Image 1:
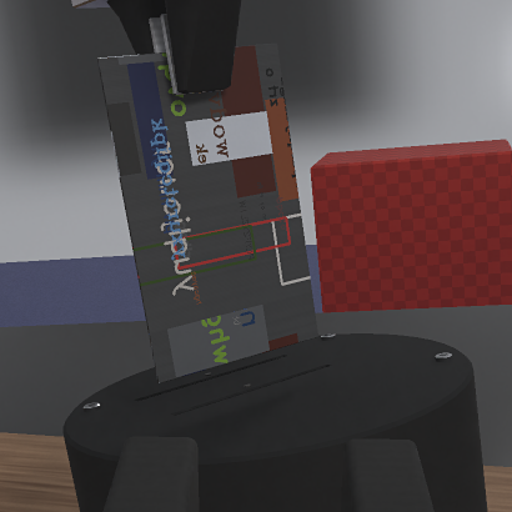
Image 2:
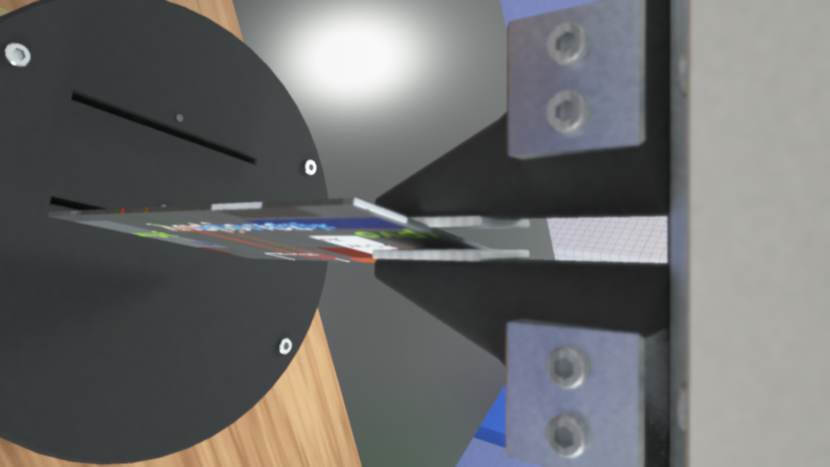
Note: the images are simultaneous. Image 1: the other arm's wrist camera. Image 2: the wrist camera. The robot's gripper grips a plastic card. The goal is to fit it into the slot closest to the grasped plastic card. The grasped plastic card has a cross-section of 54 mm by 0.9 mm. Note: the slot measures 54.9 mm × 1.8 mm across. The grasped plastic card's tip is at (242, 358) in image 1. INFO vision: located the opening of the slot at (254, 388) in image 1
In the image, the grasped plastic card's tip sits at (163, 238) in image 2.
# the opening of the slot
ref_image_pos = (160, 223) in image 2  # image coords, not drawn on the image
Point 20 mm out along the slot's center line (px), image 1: (244, 324)
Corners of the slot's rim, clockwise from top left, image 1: (174, 413), (324, 365), (328, 366), (177, 414)
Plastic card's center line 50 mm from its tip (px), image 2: (307, 239)
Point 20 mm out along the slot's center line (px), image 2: (206, 222)
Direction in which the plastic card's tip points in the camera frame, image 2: [-0.81, 0.00, 0.58]
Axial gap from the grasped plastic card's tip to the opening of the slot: 11.3 mm
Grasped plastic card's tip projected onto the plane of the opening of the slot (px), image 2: (138, 238)
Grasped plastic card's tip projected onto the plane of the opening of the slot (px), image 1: (248, 395)
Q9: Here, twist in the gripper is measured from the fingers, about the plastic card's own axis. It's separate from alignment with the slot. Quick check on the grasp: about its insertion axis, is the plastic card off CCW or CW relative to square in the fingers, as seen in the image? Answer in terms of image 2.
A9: CW
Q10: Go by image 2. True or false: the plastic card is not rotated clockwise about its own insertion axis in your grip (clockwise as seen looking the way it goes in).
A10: False
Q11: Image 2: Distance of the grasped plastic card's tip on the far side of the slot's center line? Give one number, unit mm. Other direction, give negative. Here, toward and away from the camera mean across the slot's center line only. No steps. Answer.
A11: -6.2
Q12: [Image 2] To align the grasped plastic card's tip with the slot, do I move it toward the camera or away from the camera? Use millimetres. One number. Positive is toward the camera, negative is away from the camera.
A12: -6.2
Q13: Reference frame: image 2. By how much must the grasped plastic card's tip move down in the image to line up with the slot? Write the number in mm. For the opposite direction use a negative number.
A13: -3.8
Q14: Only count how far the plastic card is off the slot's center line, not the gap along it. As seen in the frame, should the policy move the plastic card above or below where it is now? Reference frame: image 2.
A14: Above
